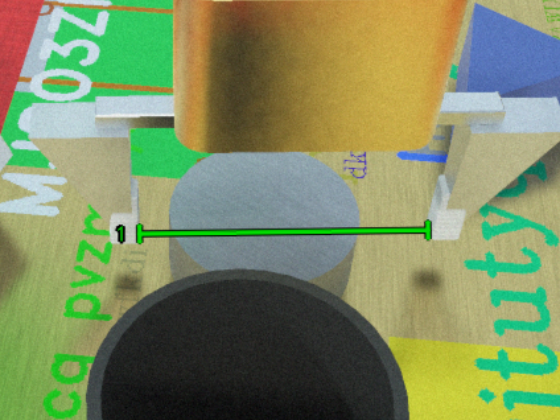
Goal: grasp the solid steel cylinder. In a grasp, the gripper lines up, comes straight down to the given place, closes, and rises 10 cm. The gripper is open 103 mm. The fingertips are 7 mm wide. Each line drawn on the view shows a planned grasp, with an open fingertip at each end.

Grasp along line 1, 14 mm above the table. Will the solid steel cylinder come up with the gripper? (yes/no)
yes
